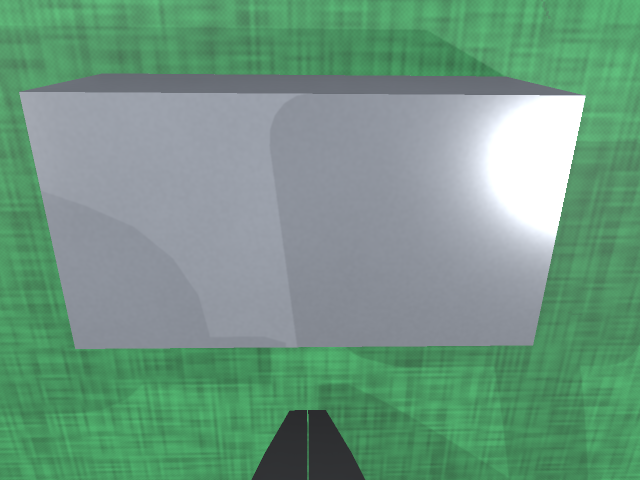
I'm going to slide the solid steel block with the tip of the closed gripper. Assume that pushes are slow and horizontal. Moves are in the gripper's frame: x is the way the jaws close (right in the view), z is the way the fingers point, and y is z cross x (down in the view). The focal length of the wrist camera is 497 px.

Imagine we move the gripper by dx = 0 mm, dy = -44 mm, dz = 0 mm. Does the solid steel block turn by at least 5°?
No

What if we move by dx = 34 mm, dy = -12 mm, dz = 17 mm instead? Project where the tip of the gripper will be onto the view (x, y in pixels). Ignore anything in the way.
(461, 330)

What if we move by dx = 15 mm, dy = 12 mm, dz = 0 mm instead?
(381, 475)
